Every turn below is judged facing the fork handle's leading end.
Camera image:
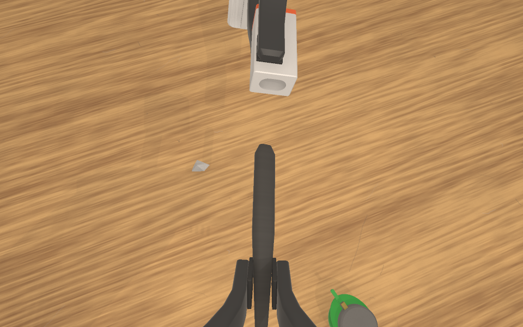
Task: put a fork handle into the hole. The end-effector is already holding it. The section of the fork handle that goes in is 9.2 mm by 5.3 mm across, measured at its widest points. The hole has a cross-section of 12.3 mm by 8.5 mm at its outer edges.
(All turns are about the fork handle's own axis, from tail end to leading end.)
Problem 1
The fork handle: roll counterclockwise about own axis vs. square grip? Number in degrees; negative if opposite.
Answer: 24.7
